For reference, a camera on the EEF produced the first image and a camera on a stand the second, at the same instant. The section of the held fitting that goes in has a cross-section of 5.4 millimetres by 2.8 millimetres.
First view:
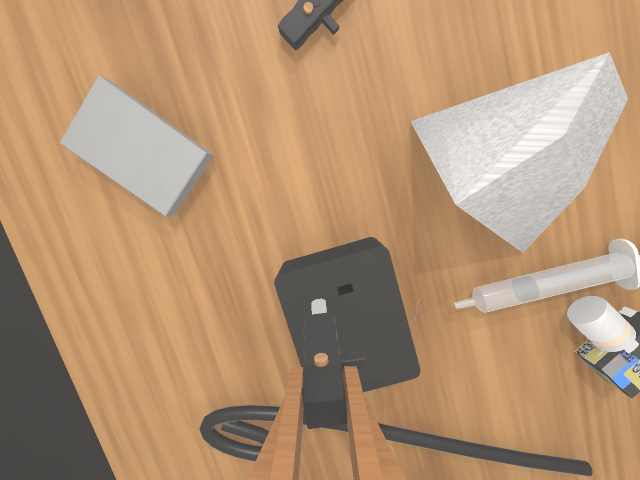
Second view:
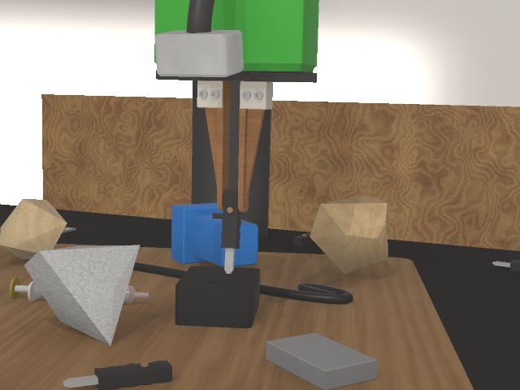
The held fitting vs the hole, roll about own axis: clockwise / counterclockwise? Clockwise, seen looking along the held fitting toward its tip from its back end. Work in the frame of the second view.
clockwise

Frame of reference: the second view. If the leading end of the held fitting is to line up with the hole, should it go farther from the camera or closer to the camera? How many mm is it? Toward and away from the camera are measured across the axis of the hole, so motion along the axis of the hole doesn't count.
farther, 2.3 mm

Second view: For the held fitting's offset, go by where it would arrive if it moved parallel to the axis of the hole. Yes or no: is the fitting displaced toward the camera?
Yes

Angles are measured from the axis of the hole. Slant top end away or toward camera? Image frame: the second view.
toward

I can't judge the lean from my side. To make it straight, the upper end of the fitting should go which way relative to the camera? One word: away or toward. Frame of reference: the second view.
toward

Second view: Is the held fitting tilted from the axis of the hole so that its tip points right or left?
left

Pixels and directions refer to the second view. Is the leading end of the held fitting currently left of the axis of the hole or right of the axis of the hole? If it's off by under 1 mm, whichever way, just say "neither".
right
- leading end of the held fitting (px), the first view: [318, 300]
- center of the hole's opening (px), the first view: [345, 289]
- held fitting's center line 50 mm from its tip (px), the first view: [325, 403]
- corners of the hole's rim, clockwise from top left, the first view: [336, 287], [351, 283], [353, 291], [339, 295]
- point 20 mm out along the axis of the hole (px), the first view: [349, 307]
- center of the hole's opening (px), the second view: [211, 282]
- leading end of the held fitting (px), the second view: [228, 273]
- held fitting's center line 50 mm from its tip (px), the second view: [233, 194]
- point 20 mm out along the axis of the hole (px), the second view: [212, 251]
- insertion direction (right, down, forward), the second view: [-0.02, 0.99, 0.13]
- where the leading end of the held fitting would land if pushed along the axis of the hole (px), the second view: [228, 283]
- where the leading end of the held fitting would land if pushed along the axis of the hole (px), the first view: [318, 295]

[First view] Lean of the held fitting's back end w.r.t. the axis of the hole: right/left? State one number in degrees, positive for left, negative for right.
-1

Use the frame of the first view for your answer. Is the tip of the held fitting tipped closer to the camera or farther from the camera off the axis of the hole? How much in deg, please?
closer, 10 degrees

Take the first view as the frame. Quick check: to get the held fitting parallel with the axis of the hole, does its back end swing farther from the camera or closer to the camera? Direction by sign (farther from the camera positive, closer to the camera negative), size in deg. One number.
-10
